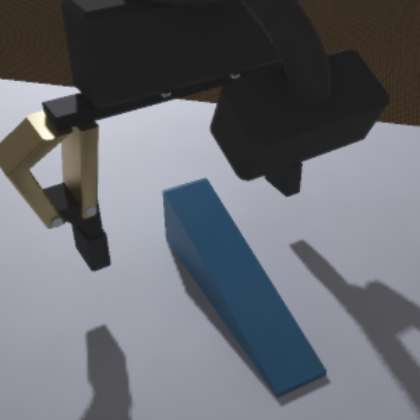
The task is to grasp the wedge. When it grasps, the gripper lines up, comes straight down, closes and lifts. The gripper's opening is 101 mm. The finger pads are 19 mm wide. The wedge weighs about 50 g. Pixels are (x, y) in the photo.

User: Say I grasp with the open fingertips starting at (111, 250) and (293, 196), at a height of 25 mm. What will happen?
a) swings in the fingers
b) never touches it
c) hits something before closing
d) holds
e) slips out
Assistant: d
